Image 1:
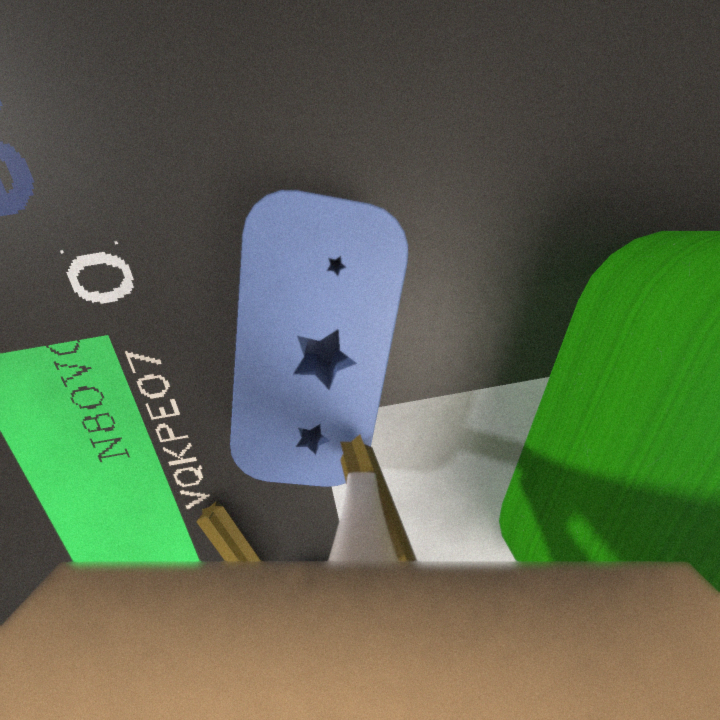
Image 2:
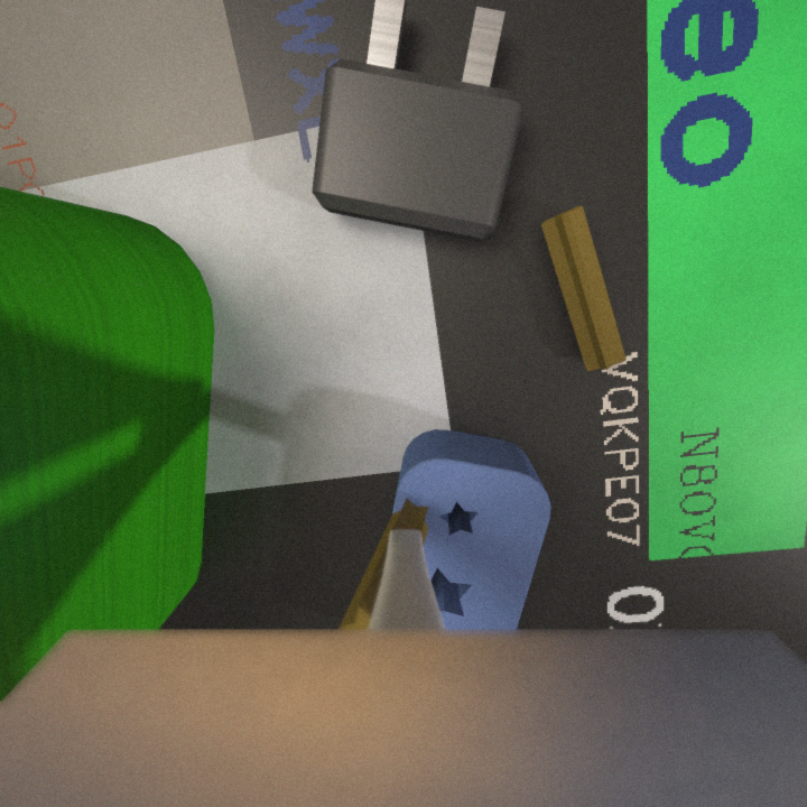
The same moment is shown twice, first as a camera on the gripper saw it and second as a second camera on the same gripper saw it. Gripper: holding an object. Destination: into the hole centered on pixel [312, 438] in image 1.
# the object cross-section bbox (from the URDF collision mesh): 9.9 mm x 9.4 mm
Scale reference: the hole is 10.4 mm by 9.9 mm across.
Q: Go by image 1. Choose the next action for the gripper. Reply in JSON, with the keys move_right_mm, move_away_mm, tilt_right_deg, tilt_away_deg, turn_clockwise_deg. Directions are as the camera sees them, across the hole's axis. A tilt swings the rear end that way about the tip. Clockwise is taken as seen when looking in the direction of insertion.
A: {"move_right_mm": -12.1, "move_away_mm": -2.0, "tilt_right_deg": -7, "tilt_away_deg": -3, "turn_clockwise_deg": 9}
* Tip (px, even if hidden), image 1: (354, 448)
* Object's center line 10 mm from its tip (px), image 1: (361, 470)
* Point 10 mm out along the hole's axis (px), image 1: (310, 459)
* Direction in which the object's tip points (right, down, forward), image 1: [-0.20, -0.36, 0.91]
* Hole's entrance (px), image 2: (459, 519)
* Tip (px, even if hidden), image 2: (412, 514)
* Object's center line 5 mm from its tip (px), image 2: (409, 524)
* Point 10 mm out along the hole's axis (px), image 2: (461, 542)
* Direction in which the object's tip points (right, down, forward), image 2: [0.20, -0.22, 0.95]
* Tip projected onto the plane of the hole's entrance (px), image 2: (413, 510)
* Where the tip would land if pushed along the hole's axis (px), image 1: (353, 444)
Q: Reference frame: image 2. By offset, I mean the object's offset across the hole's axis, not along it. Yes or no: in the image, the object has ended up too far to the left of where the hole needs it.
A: Yes
